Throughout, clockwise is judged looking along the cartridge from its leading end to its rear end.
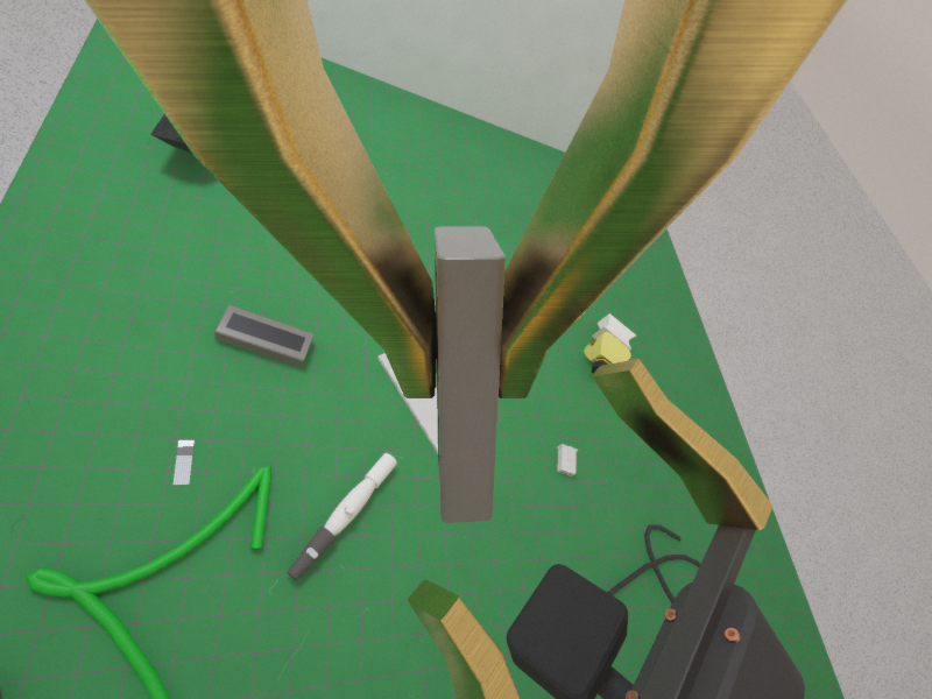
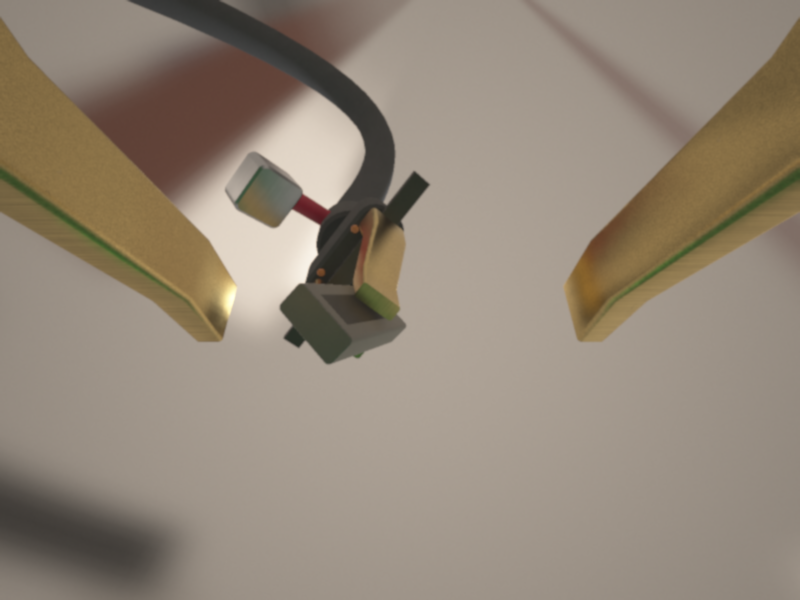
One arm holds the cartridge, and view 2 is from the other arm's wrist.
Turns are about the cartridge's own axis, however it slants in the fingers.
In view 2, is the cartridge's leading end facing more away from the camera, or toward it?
toward
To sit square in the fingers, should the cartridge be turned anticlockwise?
yes
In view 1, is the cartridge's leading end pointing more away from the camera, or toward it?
away
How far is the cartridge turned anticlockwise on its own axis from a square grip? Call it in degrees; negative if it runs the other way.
-5
